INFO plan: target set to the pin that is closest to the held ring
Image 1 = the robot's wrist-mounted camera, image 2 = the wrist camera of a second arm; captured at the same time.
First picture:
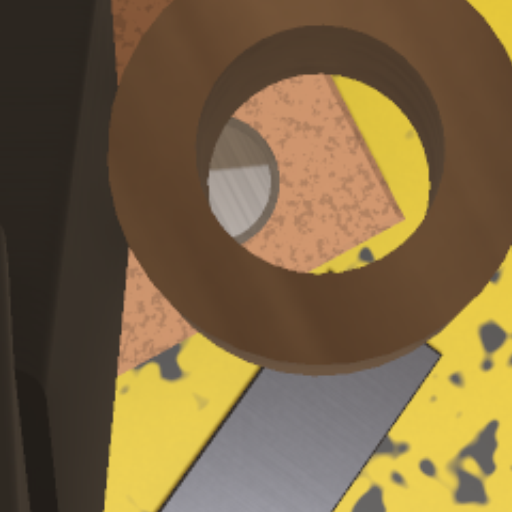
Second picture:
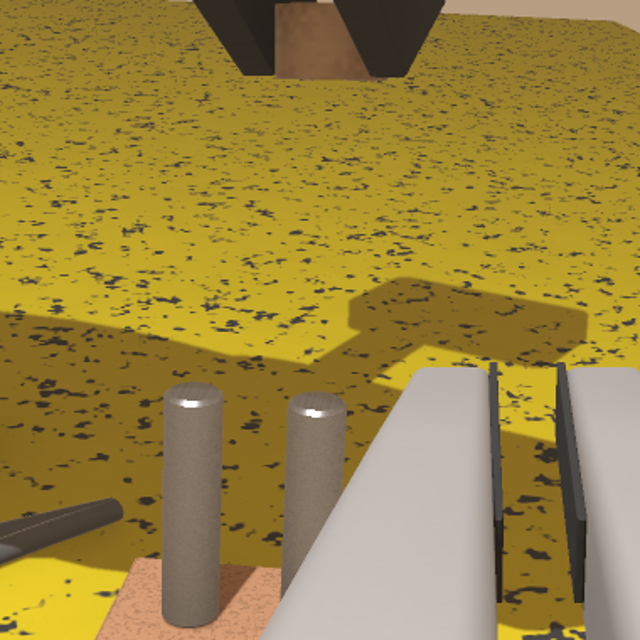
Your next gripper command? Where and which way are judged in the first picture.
Swing the held ring's back end 8° right and 7° down in the image, pivoting on its leading end. Then push it straight on.
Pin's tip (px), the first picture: (213, 182)
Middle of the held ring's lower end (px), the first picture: (318, 183)
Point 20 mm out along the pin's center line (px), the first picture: (235, 182)
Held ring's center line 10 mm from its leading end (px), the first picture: (319, 159)
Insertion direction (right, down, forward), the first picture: [-0.14, 0.13, 0.98]
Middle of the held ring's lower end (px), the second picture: (331, 79)
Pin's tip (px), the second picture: (317, 400)
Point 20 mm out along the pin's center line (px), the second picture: (321, 312)
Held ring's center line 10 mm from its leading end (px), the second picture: (332, 28)
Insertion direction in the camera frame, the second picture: [-0.07, 0.95, 0.31]
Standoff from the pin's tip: 69 mm
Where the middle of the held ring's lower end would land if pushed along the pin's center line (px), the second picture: (317, 400)
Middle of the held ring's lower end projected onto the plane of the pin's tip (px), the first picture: (212, 182)
